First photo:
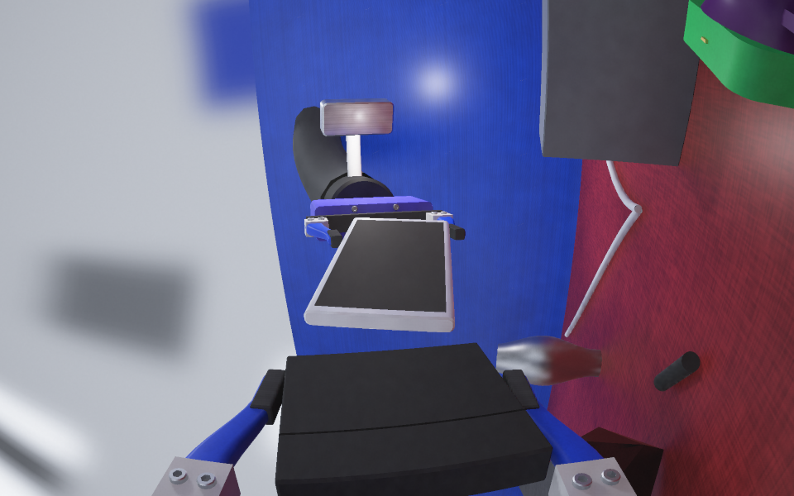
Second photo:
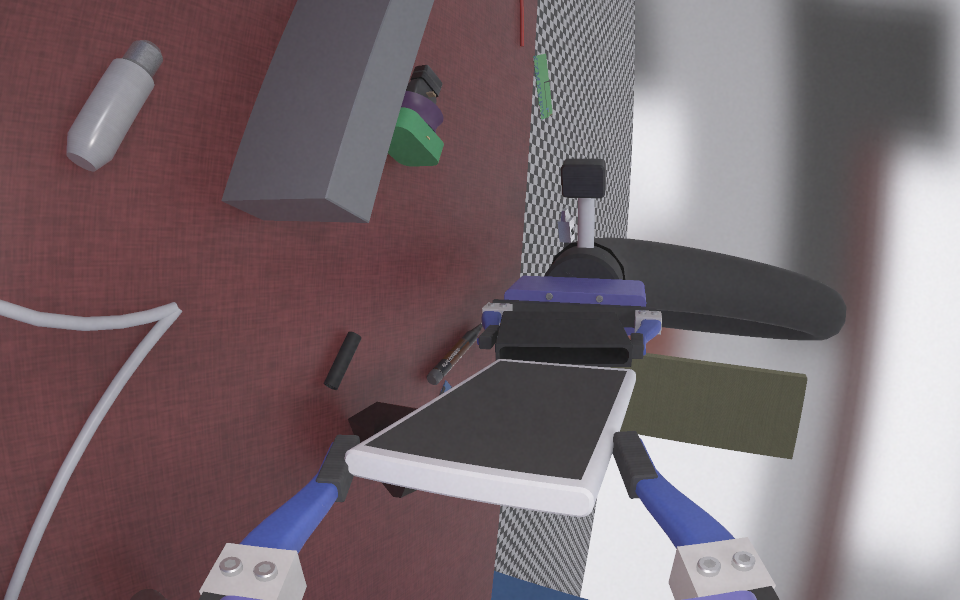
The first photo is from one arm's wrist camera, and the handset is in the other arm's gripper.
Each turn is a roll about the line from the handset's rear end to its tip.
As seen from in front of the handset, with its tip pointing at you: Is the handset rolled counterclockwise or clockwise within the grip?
counterclockwise
